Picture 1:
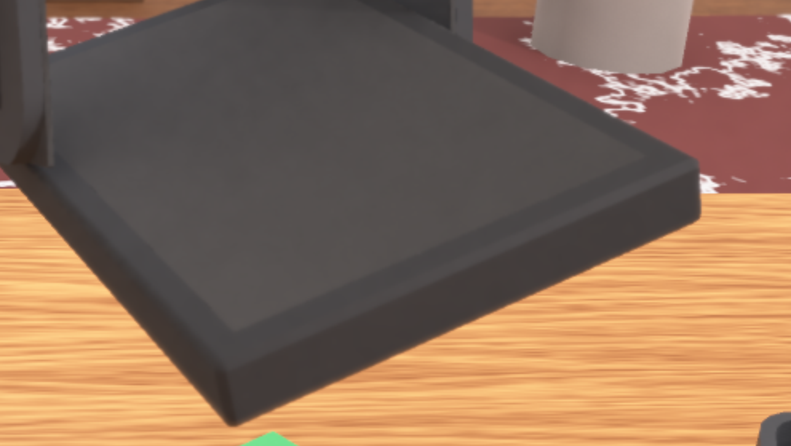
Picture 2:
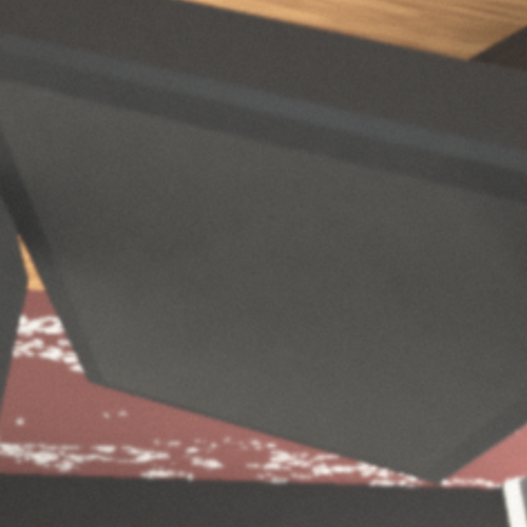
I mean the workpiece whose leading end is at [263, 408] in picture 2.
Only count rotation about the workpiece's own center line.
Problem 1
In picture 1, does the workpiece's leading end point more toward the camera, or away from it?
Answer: Toward

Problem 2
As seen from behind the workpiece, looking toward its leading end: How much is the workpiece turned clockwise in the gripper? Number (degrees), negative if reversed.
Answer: +16
